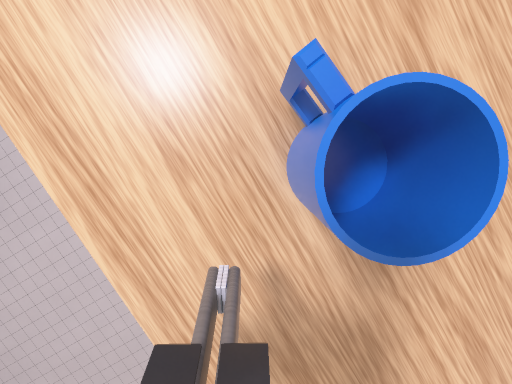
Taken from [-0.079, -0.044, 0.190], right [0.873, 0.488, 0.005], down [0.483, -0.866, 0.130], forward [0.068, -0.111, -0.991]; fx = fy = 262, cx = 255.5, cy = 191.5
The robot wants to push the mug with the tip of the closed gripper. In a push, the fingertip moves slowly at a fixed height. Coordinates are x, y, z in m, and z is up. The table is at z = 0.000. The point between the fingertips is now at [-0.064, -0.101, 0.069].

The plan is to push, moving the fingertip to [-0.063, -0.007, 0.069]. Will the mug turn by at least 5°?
Yes.

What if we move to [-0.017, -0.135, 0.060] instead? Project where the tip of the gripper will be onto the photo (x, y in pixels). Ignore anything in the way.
[273, 360]

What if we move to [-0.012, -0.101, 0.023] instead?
[300, 281]

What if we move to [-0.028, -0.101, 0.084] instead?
[293, 330]

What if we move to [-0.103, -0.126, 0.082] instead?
[116, 295]

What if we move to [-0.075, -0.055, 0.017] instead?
[252, 175]

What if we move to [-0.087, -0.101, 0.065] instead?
[185, 252]
